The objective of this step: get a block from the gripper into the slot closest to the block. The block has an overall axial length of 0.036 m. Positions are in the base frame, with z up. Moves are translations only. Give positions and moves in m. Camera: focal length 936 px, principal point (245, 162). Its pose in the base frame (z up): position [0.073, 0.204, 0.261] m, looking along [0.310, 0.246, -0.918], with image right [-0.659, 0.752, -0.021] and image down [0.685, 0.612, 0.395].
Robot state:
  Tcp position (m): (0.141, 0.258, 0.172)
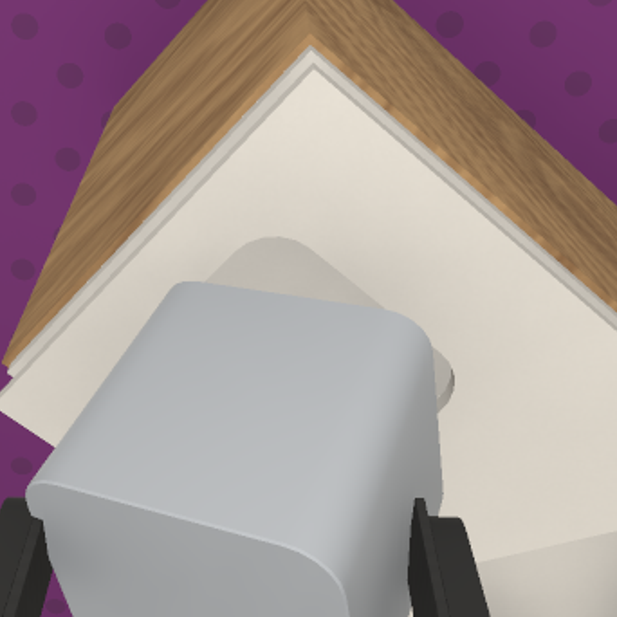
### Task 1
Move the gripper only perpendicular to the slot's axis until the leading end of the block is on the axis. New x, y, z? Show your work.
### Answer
Now at (0.141, 0.258, 0.172)
Move by (0.007, 0.002, 0.000)
x: 0.141 + 0.007 = 0.148
y: 0.258 + 0.002 = 0.260
z: 0.172 + 0.000 = 0.172
Final answer: (0.148, 0.260, 0.172)

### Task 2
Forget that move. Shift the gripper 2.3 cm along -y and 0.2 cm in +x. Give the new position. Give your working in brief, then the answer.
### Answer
Now at (0.141, 0.258, 0.172)
Move by (0.002, -0.023, 0.000)
x: 0.141 + 0.002 = 0.143
y: 0.258 - 0.023 = 0.235
z: 0.172 + 0.000 = 0.172
Final answer: (0.143, 0.235, 0.172)
